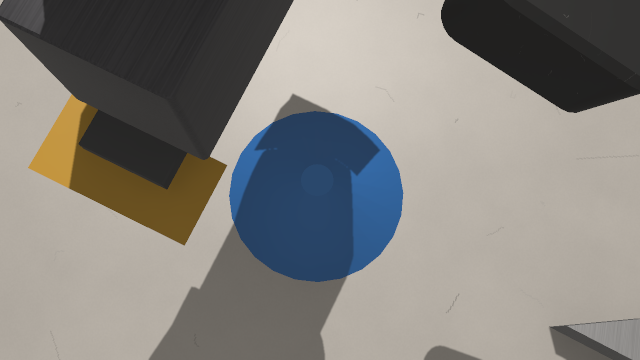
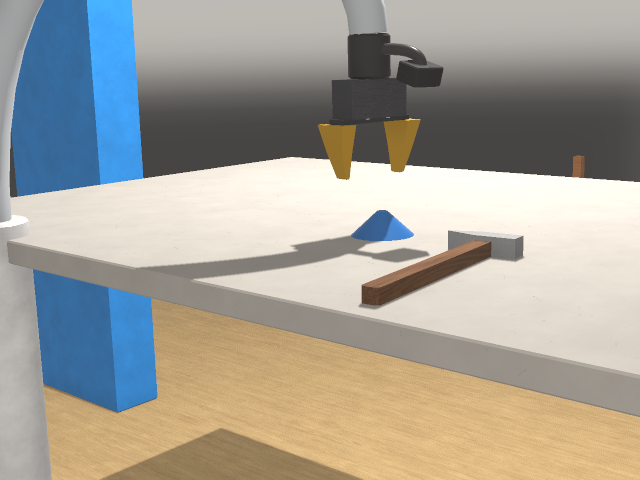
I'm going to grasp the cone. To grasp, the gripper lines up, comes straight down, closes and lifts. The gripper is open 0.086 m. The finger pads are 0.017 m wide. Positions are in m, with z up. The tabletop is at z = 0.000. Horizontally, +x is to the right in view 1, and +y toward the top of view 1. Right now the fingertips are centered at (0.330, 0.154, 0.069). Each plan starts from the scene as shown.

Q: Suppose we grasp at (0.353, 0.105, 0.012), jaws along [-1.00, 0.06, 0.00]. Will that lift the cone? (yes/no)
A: no

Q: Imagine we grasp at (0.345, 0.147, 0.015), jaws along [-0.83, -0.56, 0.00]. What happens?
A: It slips out as the fingers close.

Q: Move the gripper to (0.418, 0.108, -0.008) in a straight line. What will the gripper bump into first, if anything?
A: The table
